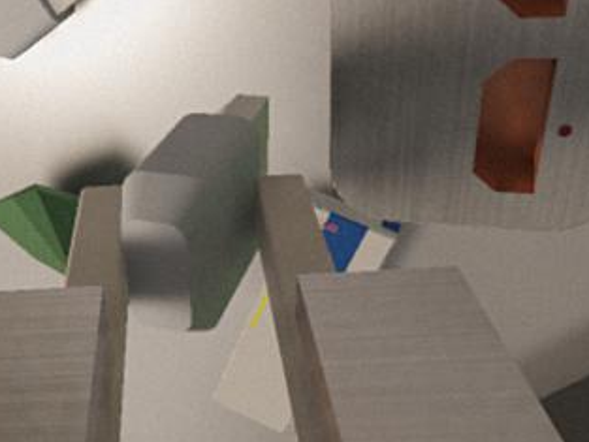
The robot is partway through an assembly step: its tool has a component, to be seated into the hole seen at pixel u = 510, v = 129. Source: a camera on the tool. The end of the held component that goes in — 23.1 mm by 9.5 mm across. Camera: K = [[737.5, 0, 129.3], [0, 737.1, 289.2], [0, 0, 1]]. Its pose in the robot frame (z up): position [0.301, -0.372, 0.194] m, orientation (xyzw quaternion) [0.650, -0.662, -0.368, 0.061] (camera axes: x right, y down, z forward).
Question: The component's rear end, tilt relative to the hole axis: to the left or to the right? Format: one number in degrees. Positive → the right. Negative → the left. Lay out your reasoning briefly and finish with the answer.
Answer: Leading end at (243,154)
30 mm back along its center line: (185,236)
If it were straight, that would be at (188,238)
The difference has a component of 2.6 px to the left
At about 6.35 px/mm, that's 2.6 / 6.35 = 0.4 mm
Its rear end leans asin(0.4 / 30) = 1° that way, so its leading end points to the right
Answer: -1
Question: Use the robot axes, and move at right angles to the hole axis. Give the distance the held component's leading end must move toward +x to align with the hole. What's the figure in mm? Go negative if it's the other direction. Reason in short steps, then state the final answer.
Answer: Move to the right ≈ 41.0 mm, along [-0.29, -0.96, 0.00]
Move further from the camera ≈ -15.1 mm, along [-0.96, 0.29, 0.00]
x: 41.0 × -0.29 + -15.1 × -0.96 = 2.6 mm
Answer: 2.6
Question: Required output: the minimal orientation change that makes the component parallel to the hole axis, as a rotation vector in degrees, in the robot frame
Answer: [1, 0, 0]
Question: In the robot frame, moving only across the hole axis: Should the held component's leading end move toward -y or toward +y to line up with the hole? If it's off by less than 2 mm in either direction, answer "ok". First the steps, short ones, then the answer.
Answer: Move to the right ≈ 41.0 mm, along [-0.29, -0.96, 0.00]
Move further from the camera ≈ -15.1 mm, along [-0.96, 0.29, 0.00]
y: 41.0 × -0.96 + -15.1 × 0.29 = -43.7 mm
Answer: -y
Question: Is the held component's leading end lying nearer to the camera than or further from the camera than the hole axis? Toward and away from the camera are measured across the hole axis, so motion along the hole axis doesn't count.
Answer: further
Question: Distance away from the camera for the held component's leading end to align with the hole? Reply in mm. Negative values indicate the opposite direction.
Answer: -15.1
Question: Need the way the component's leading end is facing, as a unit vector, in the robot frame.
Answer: [-0.01, -0.01, -1.00]
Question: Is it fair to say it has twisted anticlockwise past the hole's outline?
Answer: No
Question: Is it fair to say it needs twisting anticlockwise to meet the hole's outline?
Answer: Yes
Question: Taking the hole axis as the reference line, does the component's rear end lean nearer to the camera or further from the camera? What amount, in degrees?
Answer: 0°
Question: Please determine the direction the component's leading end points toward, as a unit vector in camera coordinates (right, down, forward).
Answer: [0.41, -0.56, 0.72]
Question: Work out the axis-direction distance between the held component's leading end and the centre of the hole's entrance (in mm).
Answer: 8.3
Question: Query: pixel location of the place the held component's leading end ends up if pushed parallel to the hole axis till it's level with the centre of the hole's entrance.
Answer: (255,135)
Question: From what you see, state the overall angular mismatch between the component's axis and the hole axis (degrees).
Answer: 1
